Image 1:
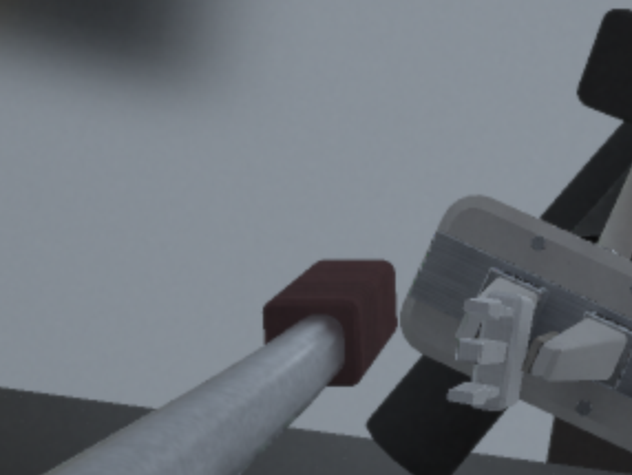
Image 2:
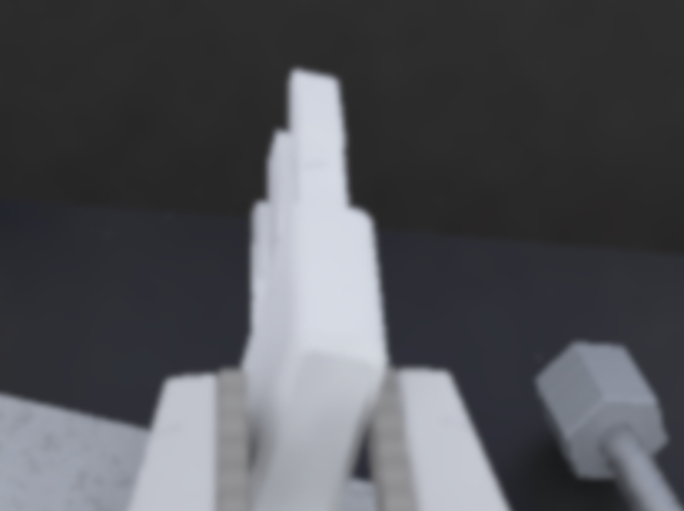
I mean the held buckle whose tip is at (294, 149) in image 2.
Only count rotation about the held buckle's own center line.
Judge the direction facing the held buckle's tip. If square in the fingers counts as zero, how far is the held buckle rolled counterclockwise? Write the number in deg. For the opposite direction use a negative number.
15
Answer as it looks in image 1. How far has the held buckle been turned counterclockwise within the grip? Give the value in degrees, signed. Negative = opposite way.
15
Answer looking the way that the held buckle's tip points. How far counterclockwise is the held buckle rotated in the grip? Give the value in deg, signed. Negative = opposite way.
-15
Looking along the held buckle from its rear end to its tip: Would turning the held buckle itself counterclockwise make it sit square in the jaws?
Yes
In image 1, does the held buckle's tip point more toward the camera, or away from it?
Toward
